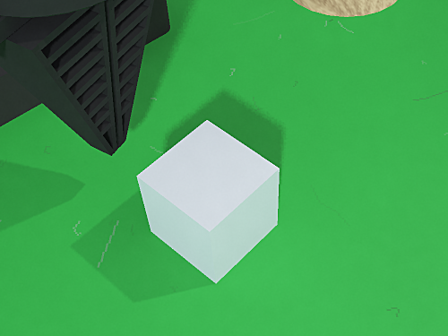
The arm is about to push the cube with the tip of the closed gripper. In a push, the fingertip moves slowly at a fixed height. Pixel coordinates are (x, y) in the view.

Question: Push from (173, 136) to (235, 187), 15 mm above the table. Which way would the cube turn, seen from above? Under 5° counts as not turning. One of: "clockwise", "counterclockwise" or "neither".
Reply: clockwise
